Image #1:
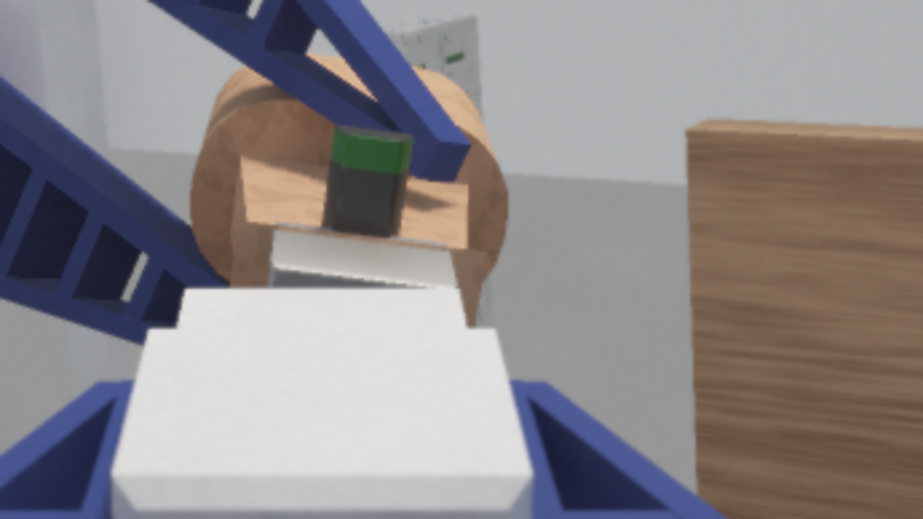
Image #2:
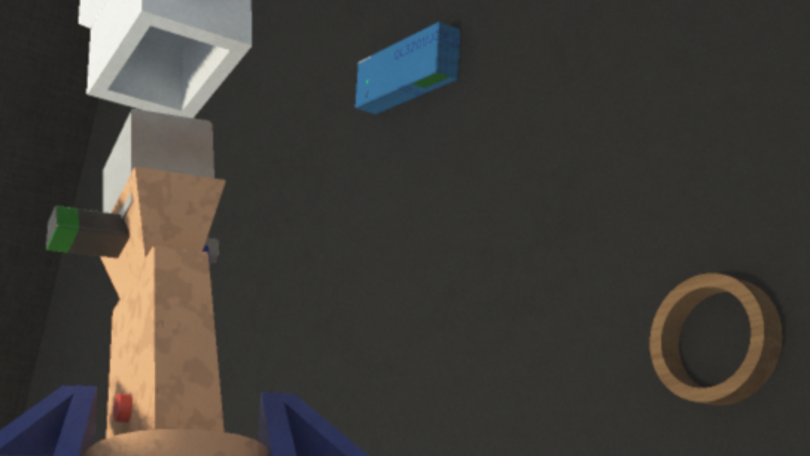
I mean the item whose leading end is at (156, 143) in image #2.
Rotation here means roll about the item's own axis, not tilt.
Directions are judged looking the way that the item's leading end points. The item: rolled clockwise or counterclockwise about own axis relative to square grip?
clockwise
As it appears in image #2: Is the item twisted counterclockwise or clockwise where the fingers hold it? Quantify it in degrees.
clockwise, 17°
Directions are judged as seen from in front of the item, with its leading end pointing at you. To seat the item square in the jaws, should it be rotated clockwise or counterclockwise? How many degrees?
clockwise, 17°
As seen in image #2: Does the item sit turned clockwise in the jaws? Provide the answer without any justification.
yes
